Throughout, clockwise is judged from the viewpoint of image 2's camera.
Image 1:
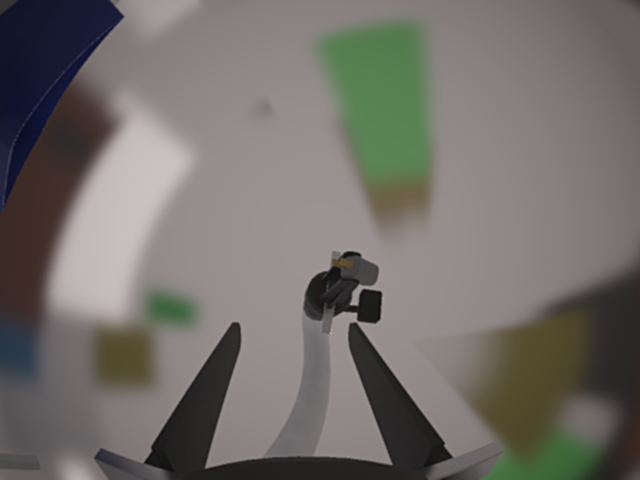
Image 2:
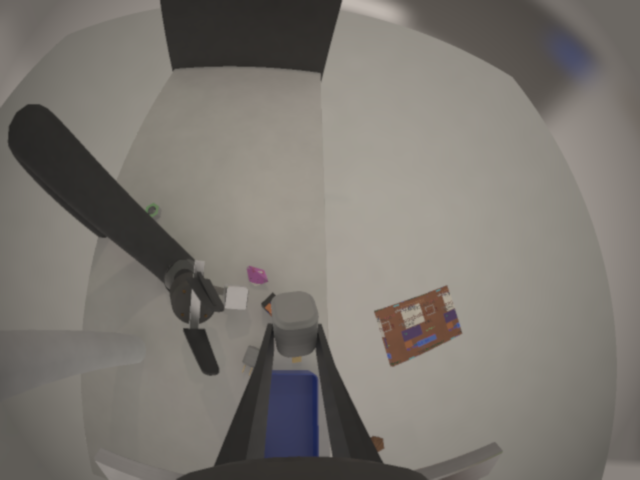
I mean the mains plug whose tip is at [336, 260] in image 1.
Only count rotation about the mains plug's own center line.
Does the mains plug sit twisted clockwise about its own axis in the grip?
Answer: no
